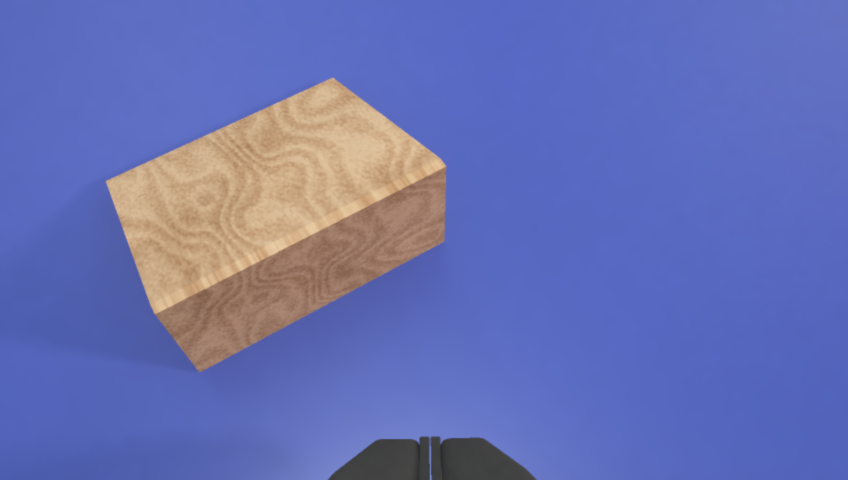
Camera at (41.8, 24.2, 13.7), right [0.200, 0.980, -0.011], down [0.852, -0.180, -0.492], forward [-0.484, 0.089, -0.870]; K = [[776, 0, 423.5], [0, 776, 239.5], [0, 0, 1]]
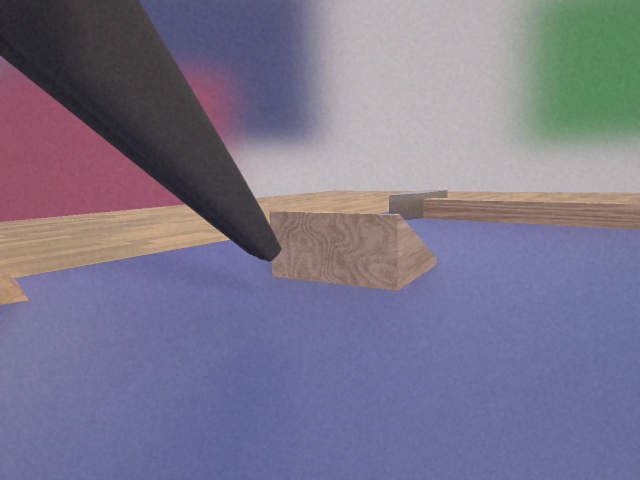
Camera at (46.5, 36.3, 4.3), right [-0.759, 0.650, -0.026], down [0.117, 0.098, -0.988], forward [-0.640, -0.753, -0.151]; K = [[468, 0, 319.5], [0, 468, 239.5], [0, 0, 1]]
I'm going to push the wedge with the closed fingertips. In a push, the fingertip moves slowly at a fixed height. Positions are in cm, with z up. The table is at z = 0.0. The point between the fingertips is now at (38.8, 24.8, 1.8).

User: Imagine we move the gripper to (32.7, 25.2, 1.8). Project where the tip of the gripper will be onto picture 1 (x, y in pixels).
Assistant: (388, 132)

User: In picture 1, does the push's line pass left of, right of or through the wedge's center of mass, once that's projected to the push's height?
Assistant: Right of it

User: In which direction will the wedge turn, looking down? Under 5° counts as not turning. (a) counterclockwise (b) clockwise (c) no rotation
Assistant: a

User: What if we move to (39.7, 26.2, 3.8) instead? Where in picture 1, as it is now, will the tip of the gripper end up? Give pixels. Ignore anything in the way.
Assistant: (554, 455)

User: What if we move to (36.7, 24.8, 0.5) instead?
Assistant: (406, 352)

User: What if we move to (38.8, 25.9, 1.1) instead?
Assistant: (499, 448)
